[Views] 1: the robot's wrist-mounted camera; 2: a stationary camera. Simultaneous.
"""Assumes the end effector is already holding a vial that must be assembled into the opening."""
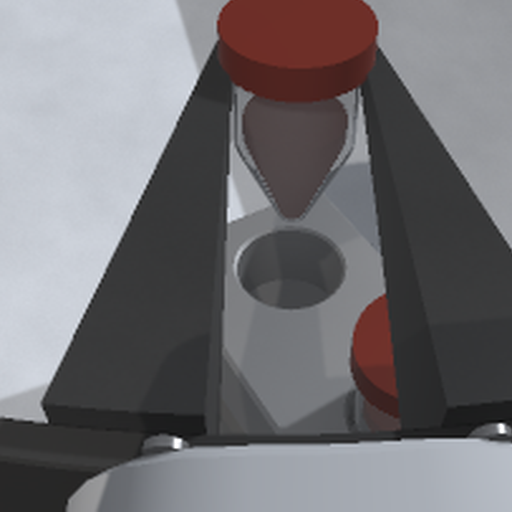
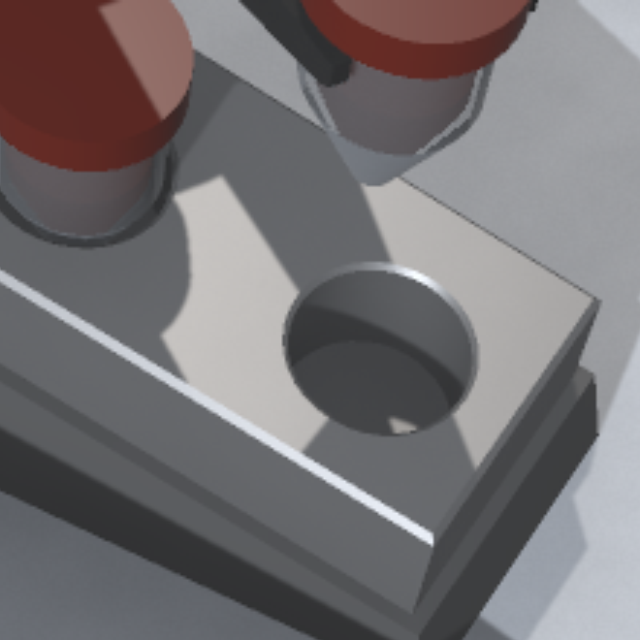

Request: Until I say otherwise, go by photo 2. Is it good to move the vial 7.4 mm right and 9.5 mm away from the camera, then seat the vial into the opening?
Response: No. That move goes the wrong way. Move the vial 7.4 mm right and 9.5 mm toward the camera. Then slide it straight in.
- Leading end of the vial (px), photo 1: [292, 212]
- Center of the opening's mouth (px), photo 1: [290, 266]
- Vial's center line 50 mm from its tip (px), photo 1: [297, 38]
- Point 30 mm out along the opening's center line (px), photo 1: [292, 190]
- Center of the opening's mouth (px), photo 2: [381, 348]
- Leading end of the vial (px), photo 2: [372, 167]
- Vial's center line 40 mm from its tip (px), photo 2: [407, 4]
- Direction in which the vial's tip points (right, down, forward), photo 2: [-0.26, 0.33, 0.91]
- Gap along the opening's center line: 34.3 mm
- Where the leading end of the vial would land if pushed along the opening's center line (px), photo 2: [347, 285]
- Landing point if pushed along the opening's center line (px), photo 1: [289, 299]
